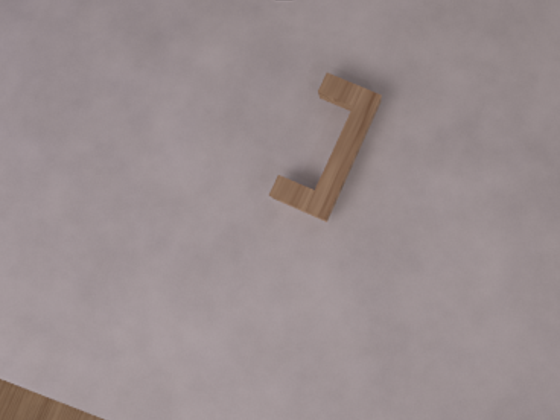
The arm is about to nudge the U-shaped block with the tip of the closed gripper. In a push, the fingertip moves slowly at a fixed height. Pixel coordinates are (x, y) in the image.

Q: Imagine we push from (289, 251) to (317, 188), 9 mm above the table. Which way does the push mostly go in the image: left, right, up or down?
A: up

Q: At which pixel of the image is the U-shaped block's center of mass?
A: (334, 150)

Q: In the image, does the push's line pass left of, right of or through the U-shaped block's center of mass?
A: Through it

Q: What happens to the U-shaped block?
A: It slides along with almost no turn.
